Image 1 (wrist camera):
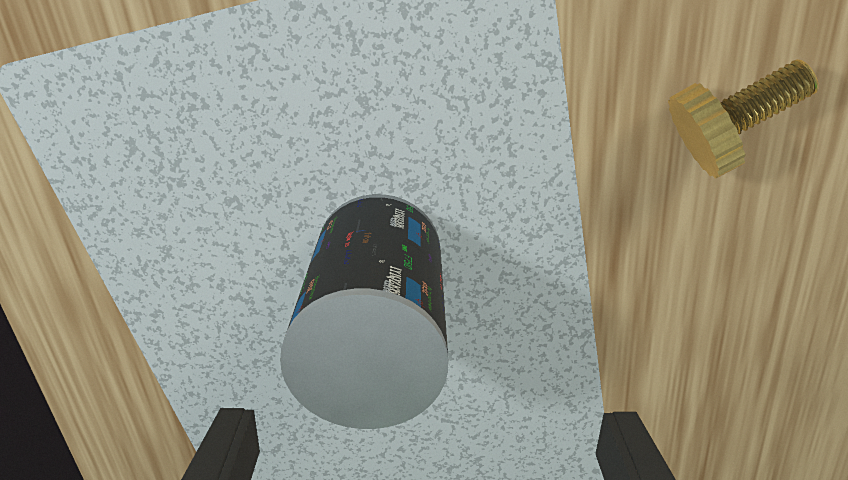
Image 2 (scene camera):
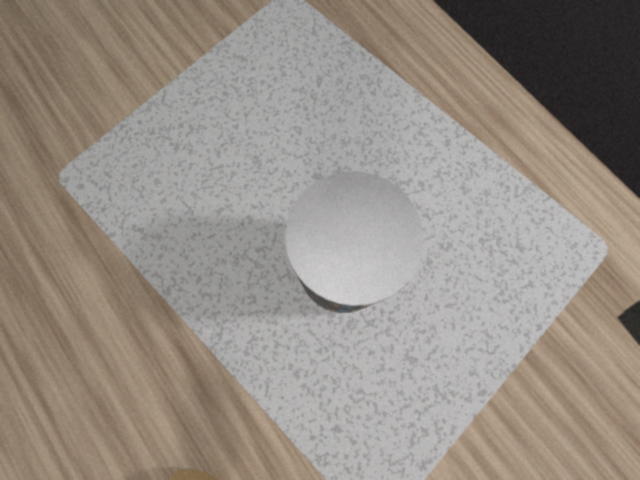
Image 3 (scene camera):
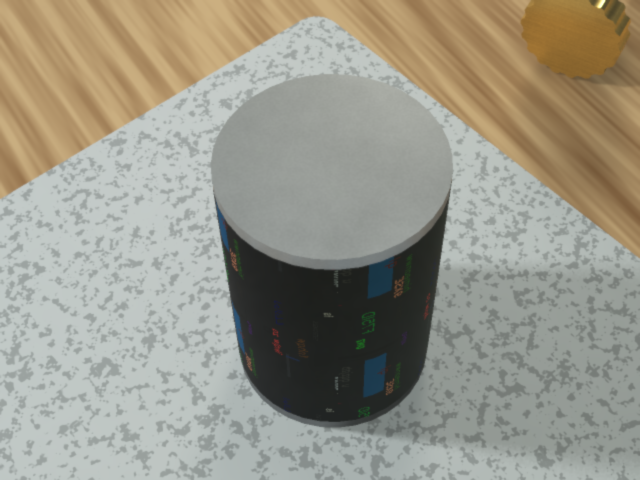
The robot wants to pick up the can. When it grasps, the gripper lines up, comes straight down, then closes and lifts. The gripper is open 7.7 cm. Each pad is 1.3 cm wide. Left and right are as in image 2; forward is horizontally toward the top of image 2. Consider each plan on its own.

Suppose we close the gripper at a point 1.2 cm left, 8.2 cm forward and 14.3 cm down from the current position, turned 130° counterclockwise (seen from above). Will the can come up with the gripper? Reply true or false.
true

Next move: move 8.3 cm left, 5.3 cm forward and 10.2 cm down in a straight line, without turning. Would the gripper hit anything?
No

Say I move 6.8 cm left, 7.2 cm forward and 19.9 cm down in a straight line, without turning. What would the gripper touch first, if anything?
The can
